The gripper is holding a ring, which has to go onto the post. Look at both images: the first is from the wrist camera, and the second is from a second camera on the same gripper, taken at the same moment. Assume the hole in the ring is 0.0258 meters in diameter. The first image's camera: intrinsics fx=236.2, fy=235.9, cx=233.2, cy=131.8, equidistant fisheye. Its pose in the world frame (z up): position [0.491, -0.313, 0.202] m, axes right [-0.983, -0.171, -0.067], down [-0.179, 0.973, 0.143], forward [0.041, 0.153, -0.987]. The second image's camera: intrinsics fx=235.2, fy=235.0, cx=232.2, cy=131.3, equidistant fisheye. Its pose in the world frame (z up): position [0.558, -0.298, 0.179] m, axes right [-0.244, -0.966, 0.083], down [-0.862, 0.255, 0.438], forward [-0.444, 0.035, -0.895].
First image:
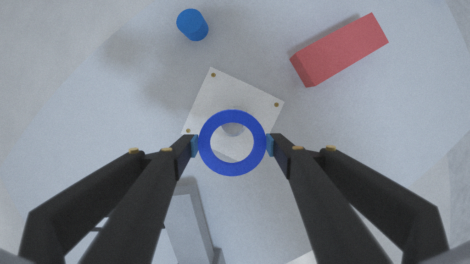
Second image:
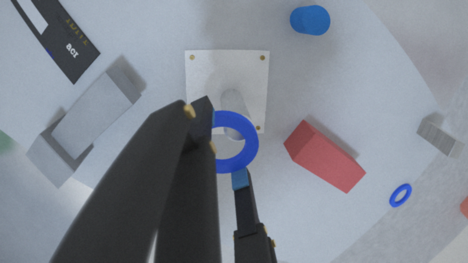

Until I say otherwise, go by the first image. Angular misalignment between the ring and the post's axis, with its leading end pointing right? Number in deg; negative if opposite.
-6
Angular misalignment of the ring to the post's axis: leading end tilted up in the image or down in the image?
up
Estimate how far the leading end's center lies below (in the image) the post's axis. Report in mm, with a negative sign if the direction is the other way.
11
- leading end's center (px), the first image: (232, 142)
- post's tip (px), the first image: (232, 123)
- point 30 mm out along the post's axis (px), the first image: (227, 129)
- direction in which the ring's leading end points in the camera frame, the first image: [-0.04, -0.22, 0.97]
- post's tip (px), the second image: (239, 129)
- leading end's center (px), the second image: (222, 141)
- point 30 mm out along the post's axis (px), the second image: (246, 158)
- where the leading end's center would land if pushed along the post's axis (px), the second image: (221, 137)
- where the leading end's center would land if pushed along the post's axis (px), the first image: (232, 140)
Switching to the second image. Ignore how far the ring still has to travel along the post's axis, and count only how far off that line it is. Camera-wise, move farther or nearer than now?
Nearer
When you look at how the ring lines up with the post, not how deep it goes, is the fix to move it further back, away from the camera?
No
